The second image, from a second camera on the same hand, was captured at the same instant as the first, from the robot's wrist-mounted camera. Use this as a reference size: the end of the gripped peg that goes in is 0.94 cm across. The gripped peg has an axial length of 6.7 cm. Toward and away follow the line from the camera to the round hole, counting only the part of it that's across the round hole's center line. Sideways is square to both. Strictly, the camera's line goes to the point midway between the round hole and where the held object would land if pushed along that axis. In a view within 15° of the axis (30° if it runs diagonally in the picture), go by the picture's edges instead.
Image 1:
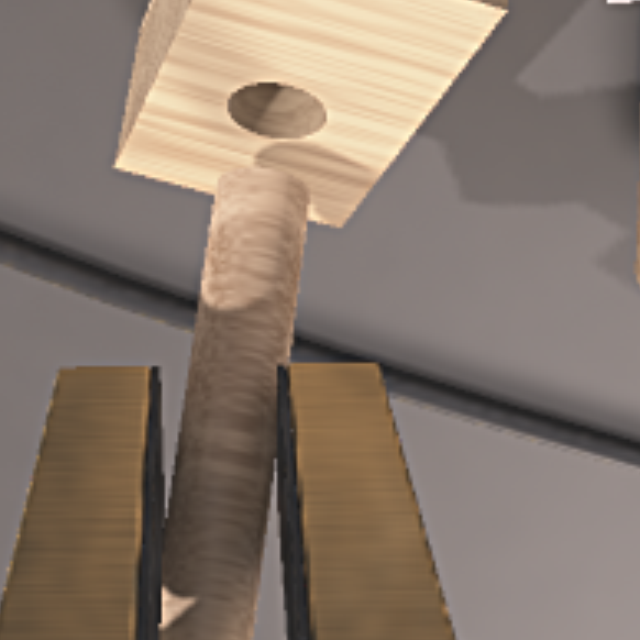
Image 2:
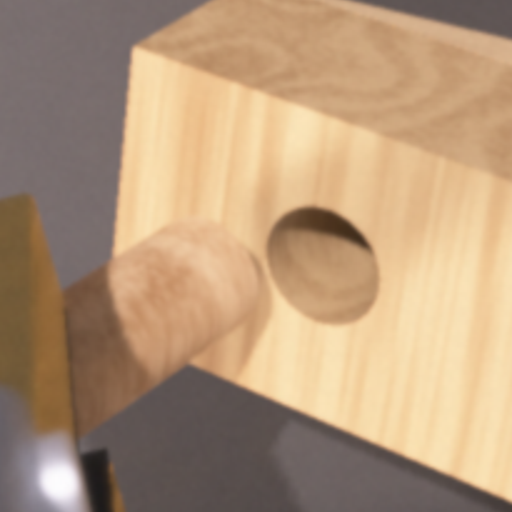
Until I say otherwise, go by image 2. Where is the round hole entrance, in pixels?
[322, 266]
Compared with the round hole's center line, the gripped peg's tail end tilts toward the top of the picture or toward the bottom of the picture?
Up
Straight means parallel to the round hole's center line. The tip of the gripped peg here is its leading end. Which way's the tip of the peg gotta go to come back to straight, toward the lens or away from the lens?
Away
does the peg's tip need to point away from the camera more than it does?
yes
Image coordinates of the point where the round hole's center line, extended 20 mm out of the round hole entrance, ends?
[180, 378]
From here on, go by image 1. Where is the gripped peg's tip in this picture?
[263, 189]
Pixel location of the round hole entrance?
[276, 111]
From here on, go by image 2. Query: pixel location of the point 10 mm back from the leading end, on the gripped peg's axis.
[126, 326]
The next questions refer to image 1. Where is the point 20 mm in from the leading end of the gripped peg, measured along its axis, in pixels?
[237, 375]
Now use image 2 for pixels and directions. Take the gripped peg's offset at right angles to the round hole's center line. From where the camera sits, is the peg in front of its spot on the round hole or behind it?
behind
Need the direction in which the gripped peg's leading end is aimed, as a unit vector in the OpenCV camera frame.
[0.63, -0.40, 0.67]
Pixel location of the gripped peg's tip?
[206, 273]
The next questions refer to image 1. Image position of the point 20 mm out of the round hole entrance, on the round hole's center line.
[250, 293]
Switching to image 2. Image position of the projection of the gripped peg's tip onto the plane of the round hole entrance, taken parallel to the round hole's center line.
[236, 250]
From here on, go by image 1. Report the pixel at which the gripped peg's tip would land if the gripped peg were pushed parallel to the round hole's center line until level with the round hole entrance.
[269, 151]
